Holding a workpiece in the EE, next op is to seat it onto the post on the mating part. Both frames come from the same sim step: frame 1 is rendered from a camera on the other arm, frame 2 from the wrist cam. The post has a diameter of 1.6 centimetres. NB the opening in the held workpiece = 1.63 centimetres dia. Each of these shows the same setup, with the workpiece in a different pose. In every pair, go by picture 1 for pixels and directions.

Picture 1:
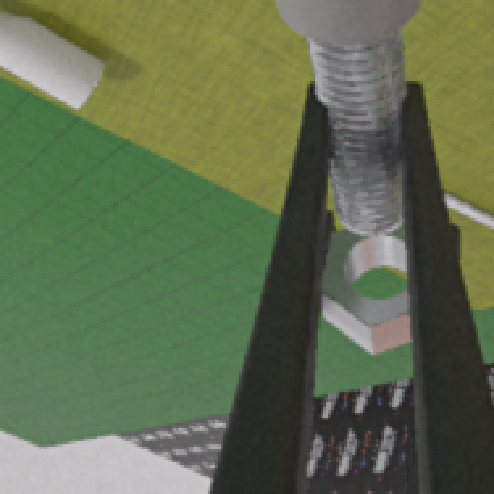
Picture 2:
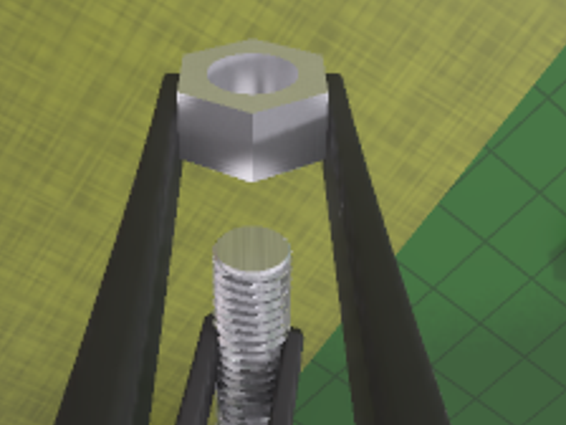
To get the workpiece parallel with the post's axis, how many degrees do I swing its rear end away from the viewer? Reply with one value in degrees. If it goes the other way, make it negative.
0
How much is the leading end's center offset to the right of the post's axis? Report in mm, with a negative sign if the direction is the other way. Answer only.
0

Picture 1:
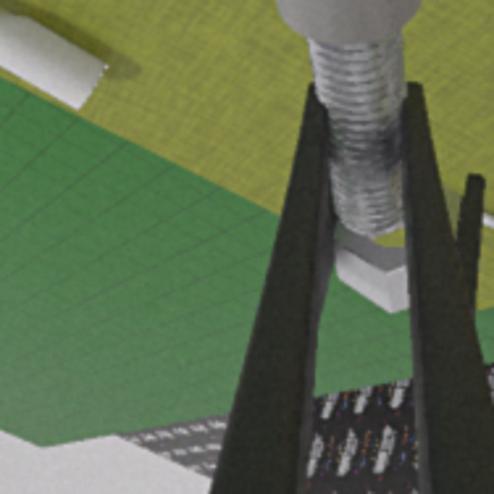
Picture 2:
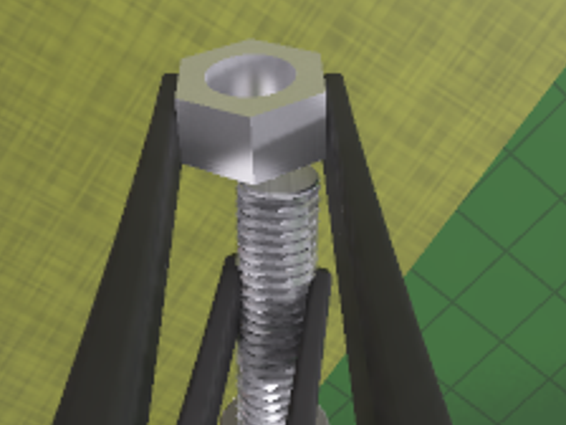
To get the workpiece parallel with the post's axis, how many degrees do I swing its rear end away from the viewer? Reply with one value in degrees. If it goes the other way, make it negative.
7
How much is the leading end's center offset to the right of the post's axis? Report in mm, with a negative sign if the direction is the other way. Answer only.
5
